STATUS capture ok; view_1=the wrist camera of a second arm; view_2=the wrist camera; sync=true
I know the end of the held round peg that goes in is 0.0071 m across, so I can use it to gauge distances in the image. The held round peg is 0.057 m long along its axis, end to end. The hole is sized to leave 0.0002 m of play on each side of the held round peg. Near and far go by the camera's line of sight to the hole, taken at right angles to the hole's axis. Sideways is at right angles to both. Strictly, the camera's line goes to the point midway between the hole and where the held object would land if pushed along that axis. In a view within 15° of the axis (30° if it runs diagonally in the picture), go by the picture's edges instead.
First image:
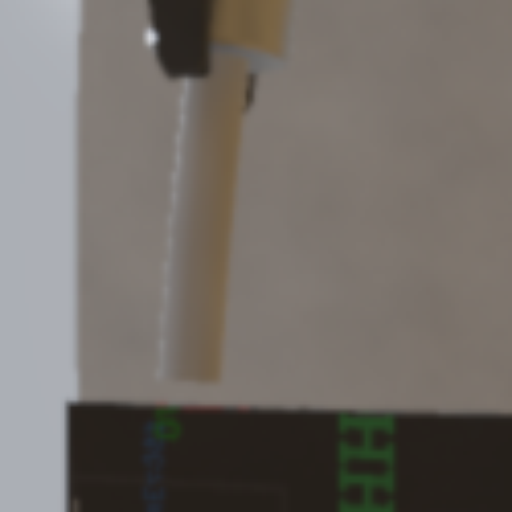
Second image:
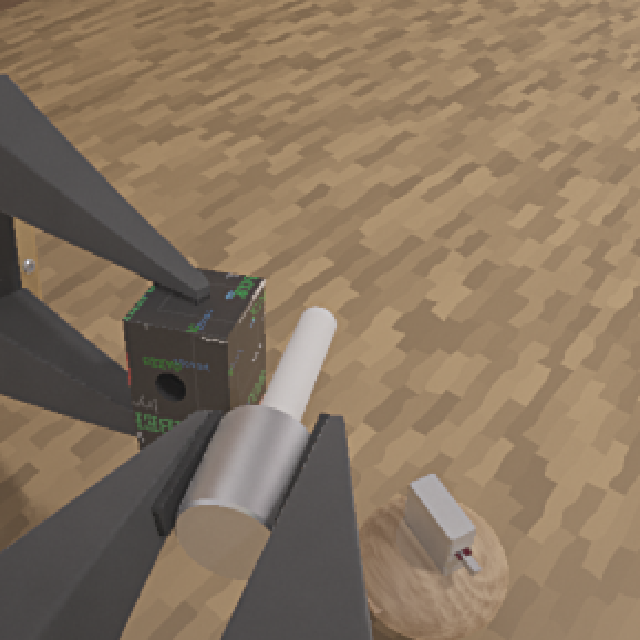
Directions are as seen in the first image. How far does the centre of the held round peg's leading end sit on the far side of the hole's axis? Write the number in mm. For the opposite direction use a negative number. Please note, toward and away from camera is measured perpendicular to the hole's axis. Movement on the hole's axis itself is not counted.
39.9
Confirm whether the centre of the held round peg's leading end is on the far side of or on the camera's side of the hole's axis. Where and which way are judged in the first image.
Far side
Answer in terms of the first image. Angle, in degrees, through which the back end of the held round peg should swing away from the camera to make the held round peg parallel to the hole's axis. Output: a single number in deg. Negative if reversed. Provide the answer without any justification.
1
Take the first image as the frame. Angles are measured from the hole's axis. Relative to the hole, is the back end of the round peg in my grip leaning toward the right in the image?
Yes
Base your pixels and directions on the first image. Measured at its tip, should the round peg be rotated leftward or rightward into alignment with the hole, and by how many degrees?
Rightward, 2°
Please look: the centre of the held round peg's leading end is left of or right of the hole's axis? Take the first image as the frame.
Left
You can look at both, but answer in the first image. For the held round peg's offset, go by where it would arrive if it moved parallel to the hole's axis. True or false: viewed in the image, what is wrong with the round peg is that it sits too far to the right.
False
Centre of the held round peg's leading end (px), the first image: (189, 381)
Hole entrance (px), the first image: (278, 407)
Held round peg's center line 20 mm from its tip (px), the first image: (204, 199)
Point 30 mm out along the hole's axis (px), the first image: (293, 57)
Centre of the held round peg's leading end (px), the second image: (318, 322)
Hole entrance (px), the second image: (170, 387)
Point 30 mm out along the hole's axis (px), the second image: (115, 475)
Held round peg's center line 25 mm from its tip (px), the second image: (284, 402)
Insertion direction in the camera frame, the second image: [0.01, -0.41, 0.91]
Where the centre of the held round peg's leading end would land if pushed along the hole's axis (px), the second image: (321, 316)
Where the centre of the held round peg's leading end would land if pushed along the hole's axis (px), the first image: (189, 403)
